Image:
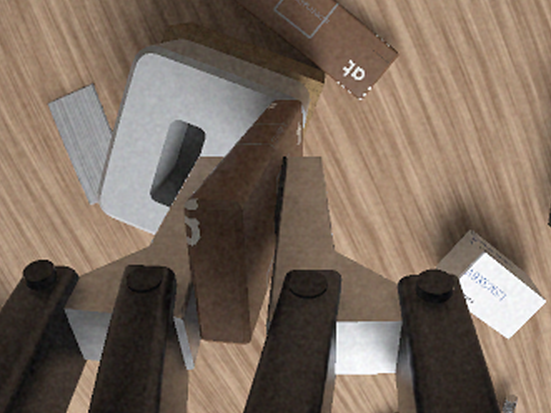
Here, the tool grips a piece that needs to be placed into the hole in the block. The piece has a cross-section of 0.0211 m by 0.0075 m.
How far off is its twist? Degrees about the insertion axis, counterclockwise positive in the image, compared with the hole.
+21.2

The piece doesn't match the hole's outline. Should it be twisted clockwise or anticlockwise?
clockwise

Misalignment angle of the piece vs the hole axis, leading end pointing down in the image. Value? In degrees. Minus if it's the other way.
-0.5

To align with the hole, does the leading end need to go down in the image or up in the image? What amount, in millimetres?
Down, 6.5 mm

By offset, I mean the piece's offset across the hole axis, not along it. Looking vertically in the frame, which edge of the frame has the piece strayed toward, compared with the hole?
The top edge
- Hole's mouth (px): (176, 165)
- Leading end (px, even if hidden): (288, 141)
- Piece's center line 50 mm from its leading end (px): (246, 222)
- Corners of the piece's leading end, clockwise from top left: (275, 102), (299, 103), (300, 179), (277, 178)
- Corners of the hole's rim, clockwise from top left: (172, 116), (208, 130), (182, 212), (147, 198)
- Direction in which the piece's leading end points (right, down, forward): [0.07, -0.26, 0.96]
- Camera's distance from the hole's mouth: 13.9 cm
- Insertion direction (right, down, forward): [0.01, -0.26, 0.97]
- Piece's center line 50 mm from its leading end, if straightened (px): (263, 219)
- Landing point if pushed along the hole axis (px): (288, 141)
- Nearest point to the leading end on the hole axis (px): (176, 166)
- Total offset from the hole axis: 29.4 mm
